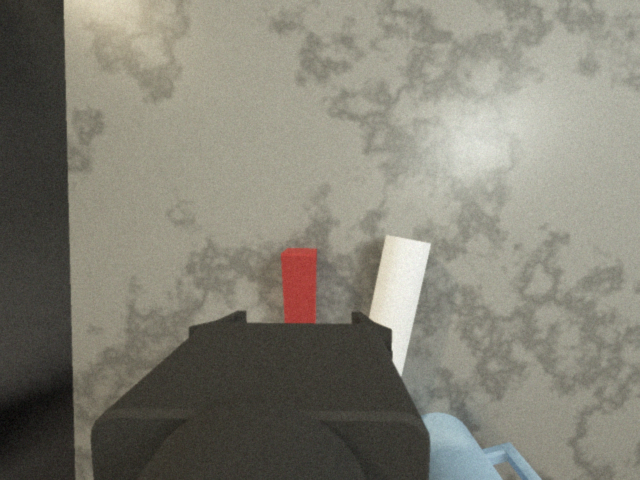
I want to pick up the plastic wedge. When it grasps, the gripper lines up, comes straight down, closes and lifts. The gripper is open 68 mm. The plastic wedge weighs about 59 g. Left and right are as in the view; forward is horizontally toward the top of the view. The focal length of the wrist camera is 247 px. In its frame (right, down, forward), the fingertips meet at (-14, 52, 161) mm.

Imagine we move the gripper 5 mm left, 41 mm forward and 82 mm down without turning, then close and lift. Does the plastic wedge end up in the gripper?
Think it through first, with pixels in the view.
Open fingertips: (266, 244) and (336, 245)
Their height above the table: 2 mm
Way in: clear.
The fingers overlap it by 37 mm from their tips.
Width at the pads: 28 mm
Once gripped, the pads press on it head-on.
Weight: about 59 g
Center of mass: (300, 290), 37 mm horizontally from the middle of where it's gripped
The pads can hold that.
Answer: Yes.

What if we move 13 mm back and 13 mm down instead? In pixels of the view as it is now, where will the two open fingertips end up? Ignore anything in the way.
(253, 329) and (348, 330)

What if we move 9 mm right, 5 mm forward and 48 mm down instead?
(274, 291) and (355, 292)
